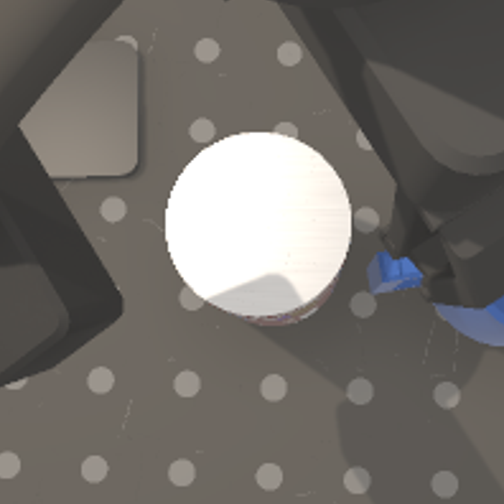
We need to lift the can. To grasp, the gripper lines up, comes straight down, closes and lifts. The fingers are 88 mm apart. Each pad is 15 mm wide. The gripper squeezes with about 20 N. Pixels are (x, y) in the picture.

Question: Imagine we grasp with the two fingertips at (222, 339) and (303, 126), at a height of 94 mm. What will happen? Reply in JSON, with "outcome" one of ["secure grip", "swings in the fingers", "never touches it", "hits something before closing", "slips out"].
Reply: {"outcome": "secure grip"}
